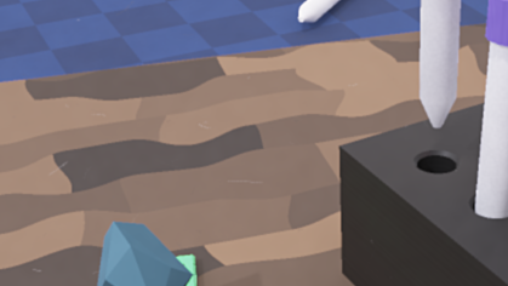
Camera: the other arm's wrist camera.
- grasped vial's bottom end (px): (437, 125)
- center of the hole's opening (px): (436, 161)
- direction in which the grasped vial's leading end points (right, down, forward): [0.03, 0.74, 0.67]
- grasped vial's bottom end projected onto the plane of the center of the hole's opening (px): (435, 163)
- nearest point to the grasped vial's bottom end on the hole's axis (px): (439, 124)
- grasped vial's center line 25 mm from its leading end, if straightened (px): (442, 23)
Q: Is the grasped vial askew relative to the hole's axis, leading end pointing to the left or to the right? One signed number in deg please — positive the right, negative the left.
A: 1
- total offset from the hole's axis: 0.9 mm
